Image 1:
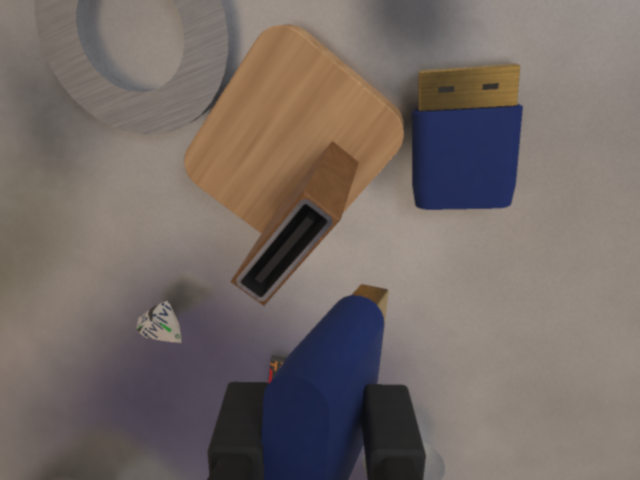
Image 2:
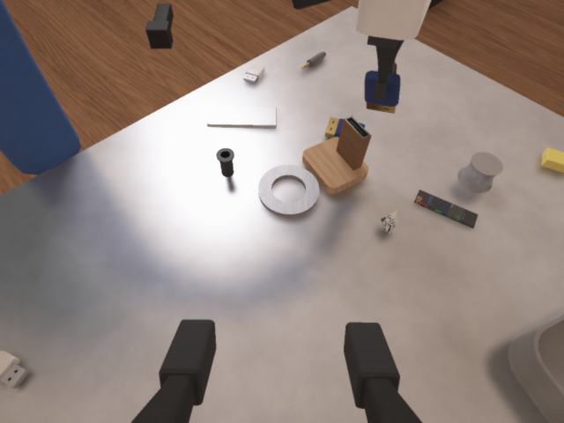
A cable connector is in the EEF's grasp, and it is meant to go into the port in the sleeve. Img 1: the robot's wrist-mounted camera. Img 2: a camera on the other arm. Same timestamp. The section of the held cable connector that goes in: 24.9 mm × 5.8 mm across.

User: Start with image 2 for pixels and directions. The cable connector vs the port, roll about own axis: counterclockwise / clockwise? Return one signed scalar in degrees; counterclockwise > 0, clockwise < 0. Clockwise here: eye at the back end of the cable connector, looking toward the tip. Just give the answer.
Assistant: 36
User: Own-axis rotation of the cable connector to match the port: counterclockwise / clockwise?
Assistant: Clockwise
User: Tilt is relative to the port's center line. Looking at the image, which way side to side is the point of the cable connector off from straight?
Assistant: Right
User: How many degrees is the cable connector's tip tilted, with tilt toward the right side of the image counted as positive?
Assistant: 11°
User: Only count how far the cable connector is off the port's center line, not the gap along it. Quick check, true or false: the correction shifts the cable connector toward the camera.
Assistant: True
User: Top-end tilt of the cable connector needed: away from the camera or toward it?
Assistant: The top end needs tilting 11° away from the camera.
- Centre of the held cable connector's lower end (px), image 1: [368, 343]
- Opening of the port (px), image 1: [282, 253]
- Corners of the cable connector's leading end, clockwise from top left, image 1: [360, 283], [389, 288], [375, 400], [349, 392]
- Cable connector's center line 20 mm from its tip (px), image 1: [336, 395]
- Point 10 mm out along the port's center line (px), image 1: [270, 276]
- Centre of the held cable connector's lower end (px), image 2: [381, 108]
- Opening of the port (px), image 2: [357, 126]
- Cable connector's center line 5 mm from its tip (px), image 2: [381, 104]
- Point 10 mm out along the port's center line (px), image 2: [359, 118]
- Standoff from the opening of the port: 10 mm
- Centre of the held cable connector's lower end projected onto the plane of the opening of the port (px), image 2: [378, 117]
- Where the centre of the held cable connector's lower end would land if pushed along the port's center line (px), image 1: [371, 316]
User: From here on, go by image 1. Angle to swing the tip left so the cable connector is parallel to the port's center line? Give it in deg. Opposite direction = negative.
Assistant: 14
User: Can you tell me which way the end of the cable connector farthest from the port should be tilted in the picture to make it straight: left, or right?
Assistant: Right
